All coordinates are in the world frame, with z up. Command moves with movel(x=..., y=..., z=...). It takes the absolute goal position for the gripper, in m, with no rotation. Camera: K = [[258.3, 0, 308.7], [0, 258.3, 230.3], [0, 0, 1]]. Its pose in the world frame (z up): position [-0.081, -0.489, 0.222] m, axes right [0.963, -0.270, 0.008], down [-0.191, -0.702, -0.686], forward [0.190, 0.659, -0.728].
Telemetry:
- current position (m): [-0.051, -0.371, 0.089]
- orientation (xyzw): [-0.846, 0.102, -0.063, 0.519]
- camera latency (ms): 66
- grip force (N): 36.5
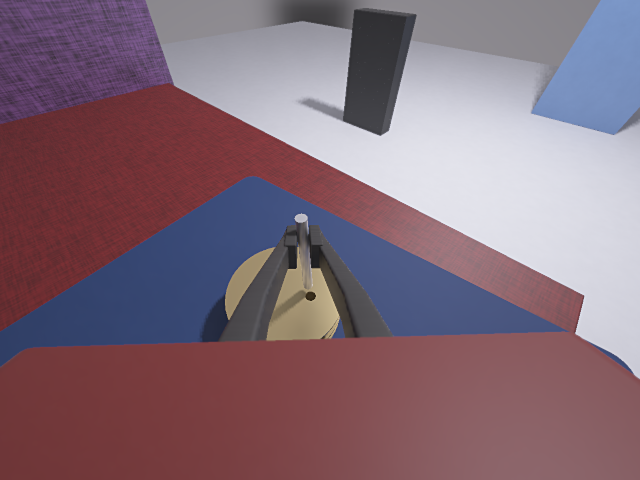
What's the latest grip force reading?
36.5 N

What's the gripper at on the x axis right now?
-0.051 m

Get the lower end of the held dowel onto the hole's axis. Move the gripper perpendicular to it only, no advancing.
movel(x=-0.051, y=-0.378, z=0.089)
